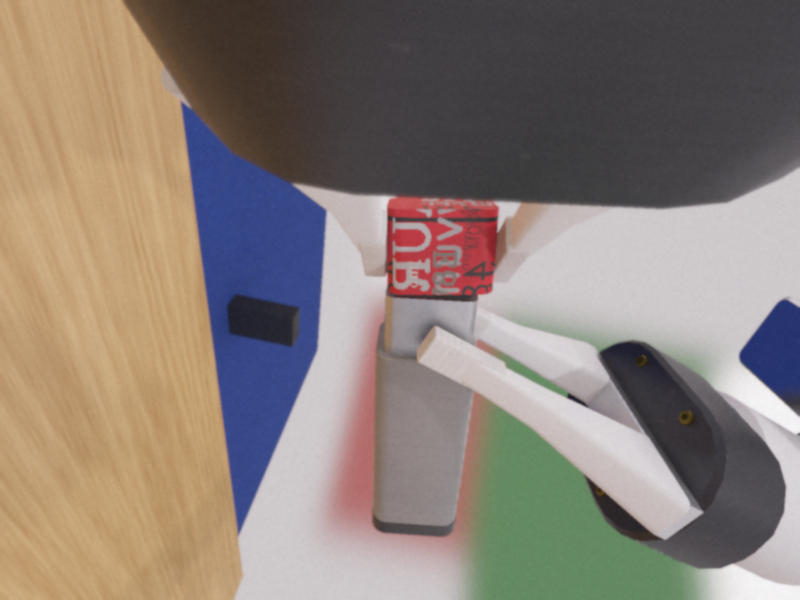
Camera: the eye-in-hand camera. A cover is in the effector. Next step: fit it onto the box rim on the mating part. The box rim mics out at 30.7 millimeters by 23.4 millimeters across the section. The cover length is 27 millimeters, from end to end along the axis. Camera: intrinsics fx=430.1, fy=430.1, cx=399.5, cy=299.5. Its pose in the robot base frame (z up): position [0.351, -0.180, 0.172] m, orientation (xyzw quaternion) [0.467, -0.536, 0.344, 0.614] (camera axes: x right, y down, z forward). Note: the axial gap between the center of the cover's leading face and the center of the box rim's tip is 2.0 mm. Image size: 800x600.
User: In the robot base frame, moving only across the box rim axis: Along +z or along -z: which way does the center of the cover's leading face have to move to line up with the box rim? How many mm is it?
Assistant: -z, 2.2 mm

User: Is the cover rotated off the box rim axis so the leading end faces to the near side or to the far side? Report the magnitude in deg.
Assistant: near side, 6°

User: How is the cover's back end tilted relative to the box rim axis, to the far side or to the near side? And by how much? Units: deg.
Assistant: far side, 6°

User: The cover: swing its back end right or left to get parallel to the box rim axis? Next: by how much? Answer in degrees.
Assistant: right, 3°

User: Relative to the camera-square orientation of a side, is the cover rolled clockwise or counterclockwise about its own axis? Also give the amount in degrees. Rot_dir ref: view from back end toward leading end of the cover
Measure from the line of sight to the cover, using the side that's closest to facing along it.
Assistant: counterclockwise, 4°

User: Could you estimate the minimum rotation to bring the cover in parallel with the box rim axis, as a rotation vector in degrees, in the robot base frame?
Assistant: [1, -3, 6]

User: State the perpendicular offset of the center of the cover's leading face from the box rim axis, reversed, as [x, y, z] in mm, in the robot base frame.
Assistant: [-0.1, -1.2, -2.2]

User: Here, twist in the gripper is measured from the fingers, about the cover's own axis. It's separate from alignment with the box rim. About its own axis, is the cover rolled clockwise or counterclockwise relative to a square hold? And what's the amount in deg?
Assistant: 0°

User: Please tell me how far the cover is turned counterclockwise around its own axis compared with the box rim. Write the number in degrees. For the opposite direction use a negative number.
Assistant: 1

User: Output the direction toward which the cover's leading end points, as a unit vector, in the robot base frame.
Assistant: [-0.98, -0.03, 0.19]

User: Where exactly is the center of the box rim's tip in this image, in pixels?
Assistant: (431, 285)

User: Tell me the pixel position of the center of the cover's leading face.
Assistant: (438, 281)

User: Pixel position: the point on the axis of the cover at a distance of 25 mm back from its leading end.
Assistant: (440, 207)

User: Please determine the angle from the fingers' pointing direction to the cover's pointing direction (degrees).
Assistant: 53°

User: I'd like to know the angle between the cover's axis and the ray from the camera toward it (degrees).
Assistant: 72°

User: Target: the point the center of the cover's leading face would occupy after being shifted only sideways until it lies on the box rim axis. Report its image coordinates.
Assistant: (431, 279)

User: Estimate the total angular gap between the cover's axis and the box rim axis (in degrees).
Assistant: 6°
